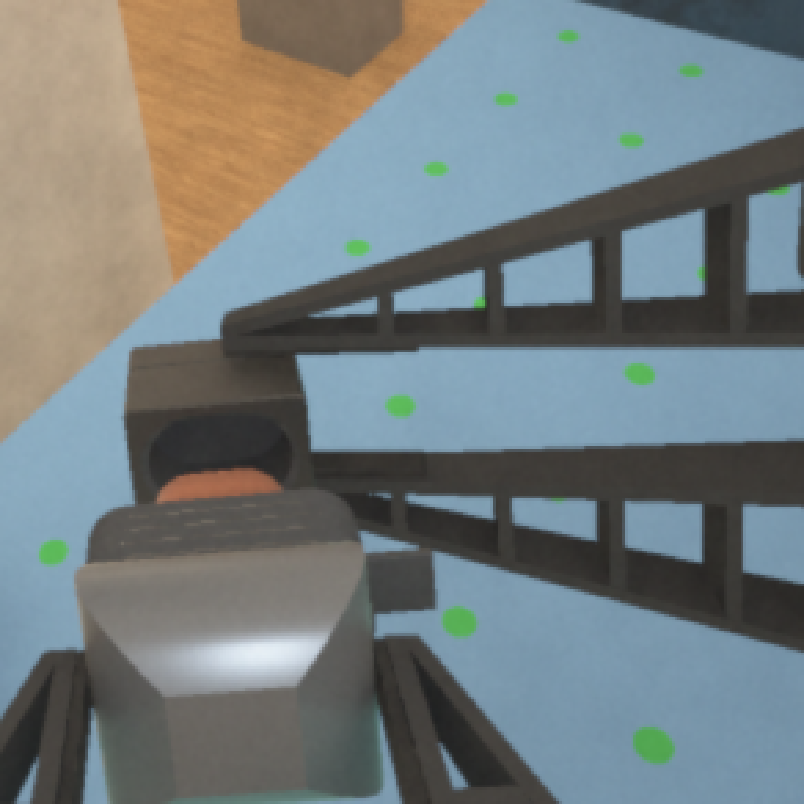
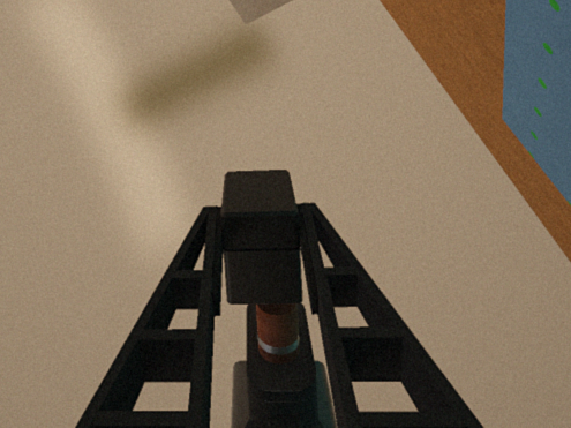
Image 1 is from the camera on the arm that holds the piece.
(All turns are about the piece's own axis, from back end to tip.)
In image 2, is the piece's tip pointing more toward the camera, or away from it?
toward
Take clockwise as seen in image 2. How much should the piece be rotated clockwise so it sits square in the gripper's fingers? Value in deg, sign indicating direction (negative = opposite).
-3
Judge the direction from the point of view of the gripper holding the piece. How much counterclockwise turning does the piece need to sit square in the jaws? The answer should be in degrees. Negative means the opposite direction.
-3
